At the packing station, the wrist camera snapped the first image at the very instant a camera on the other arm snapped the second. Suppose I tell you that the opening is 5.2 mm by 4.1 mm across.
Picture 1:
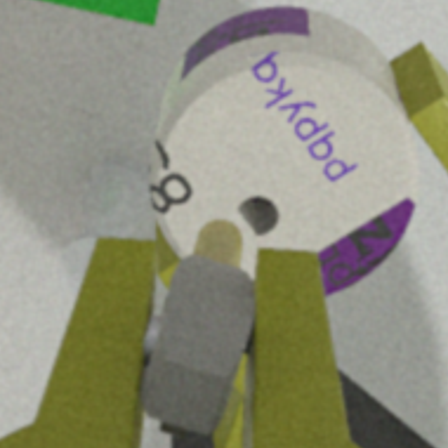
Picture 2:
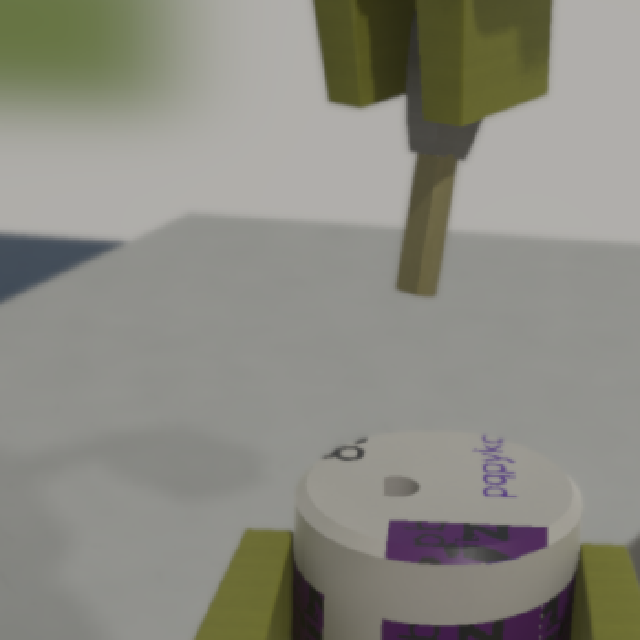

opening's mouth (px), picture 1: [257, 216]
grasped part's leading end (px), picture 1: [220, 241]
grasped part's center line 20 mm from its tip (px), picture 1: [208, 297]
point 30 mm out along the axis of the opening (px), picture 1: [253, 346]
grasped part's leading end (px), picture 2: [415, 293]
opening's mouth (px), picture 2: [396, 486]
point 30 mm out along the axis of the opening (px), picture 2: [409, 225]
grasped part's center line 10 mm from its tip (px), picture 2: [429, 207]
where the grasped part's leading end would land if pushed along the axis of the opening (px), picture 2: [406, 458]
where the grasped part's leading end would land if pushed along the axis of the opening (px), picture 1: [226, 164]
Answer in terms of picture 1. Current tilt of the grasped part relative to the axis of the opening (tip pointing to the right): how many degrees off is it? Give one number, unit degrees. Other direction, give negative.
1.5
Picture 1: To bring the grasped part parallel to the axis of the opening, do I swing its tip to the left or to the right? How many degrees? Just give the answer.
1.5 degrees left
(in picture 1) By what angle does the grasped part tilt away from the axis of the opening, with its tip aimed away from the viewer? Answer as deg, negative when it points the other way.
11.7
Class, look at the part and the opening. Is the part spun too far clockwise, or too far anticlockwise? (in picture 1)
anticlockwise
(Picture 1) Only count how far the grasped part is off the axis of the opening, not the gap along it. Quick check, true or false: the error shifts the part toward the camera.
True
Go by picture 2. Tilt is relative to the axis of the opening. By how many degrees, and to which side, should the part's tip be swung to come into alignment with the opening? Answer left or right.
6.2 degrees, right
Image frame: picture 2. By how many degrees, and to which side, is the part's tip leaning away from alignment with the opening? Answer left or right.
6.2 degrees, left
